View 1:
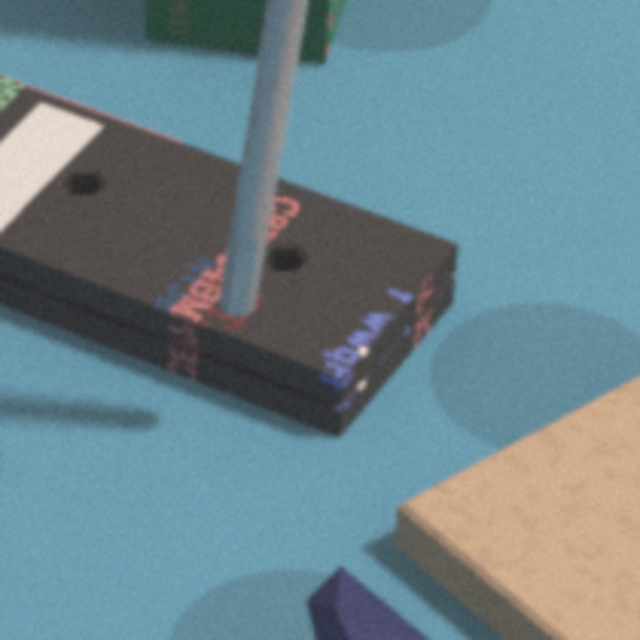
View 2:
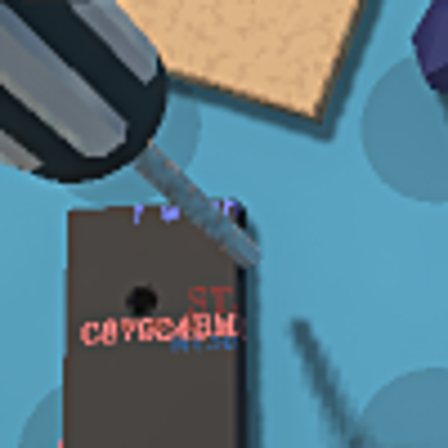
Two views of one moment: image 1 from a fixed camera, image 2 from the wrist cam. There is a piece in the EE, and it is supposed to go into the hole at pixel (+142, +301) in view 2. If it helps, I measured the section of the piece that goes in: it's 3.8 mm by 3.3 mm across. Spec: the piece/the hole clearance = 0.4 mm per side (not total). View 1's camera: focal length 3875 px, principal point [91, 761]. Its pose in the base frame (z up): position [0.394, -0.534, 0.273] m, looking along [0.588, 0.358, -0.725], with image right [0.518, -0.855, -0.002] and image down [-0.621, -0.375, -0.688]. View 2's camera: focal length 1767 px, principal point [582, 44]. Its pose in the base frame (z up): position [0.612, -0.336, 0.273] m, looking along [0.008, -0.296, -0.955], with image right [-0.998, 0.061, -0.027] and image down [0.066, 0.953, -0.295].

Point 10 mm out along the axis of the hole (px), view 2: [124, 291]
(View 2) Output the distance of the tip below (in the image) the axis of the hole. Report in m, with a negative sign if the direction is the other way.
-0.0053
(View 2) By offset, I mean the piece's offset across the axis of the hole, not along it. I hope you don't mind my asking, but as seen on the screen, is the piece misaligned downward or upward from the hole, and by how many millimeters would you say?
Upward, 5.3 mm
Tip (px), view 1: [236, 306]
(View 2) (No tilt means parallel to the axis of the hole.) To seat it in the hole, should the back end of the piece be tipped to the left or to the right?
right
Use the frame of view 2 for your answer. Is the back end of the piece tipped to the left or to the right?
left
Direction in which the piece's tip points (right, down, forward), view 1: [-0.10, 0.70, 0.71]
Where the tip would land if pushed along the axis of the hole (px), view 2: [261, 266]
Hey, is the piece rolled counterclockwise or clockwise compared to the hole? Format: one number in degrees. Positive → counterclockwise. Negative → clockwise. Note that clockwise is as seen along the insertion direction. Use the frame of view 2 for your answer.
-1
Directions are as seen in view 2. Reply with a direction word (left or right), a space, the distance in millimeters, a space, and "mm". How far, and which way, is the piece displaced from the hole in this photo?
right 17.8 mm
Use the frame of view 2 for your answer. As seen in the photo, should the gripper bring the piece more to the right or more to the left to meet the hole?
It should bring it more to the left.
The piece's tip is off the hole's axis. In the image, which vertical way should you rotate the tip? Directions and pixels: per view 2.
Up
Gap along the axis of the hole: 0.0079 m
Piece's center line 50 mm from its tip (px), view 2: [138, 151]
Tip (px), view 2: [250, 257]
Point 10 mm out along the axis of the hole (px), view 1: [287, 183]
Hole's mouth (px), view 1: [284, 257]
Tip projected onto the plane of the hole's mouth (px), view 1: [234, 365]
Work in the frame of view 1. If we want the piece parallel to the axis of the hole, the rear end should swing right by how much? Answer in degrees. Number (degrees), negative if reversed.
-6
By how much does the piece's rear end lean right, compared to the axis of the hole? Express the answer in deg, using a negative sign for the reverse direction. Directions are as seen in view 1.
6
